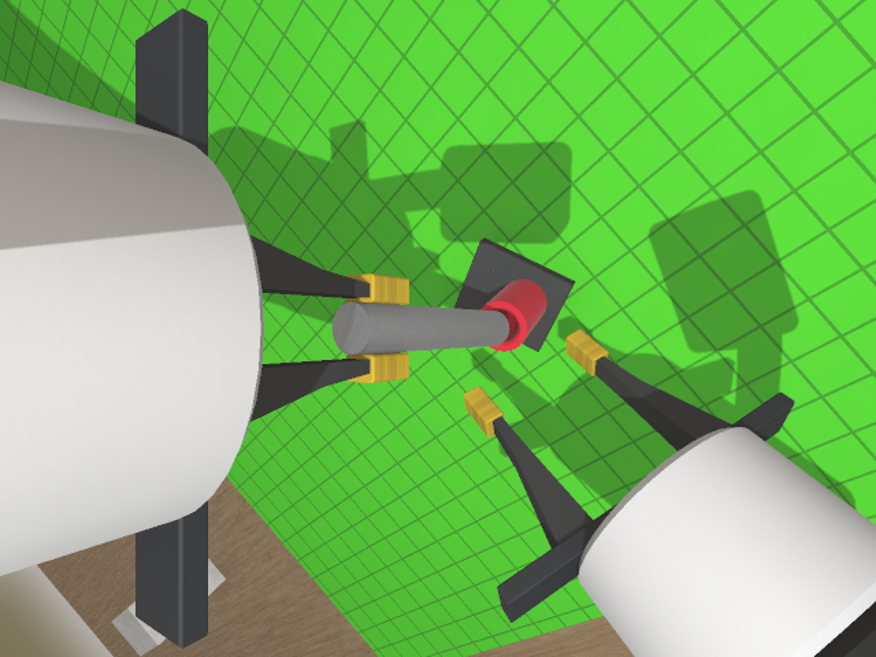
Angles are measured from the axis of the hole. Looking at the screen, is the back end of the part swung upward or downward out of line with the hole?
upward

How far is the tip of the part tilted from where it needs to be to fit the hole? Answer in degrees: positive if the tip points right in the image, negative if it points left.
+11°

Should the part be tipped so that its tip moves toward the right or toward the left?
Its tip should move toward the left.

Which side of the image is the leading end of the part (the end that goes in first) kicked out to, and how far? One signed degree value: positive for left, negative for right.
-11°

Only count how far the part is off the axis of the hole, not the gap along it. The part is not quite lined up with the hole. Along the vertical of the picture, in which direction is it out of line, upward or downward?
Upward
